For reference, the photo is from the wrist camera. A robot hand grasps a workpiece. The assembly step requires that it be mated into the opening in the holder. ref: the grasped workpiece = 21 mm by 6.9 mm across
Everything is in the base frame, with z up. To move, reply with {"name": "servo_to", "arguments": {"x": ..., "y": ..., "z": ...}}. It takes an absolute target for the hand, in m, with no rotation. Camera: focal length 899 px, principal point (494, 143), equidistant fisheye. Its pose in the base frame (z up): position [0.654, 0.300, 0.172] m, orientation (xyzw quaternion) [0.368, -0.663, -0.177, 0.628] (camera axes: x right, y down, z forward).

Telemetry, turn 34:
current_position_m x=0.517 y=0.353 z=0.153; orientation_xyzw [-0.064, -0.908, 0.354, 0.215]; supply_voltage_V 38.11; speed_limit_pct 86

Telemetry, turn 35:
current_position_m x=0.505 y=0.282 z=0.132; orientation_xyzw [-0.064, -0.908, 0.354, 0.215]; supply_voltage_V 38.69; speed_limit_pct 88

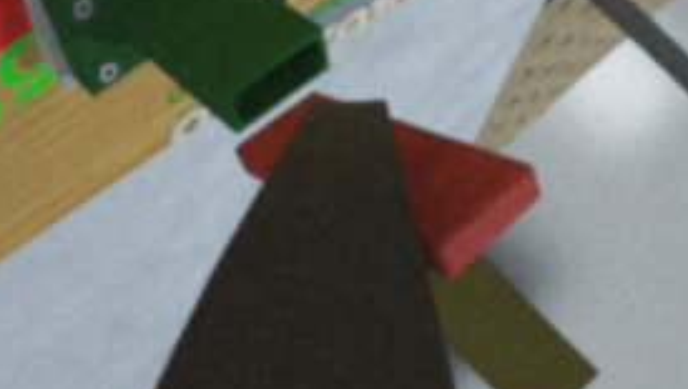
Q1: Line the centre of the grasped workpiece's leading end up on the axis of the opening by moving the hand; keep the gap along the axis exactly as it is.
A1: {"name": "servo_to", "arguments": {"x": 0.501, "y": 0.273, "z": 0.132}}
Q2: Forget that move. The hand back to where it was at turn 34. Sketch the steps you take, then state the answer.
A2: Now at x=0.505 y=0.282 z=0.132
Move by x=0.012 y=0.071 z=0.021
x: 0.505 + 0.012 = 0.517
y: 0.282 + 0.071 = 0.353
z: 0.132 + 0.021 = 0.153
Answer: {"name": "servo_to", "arguments": {"x": 0.517, "y": 0.353, "z": 0.153}}
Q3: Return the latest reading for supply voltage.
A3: 38.69 V
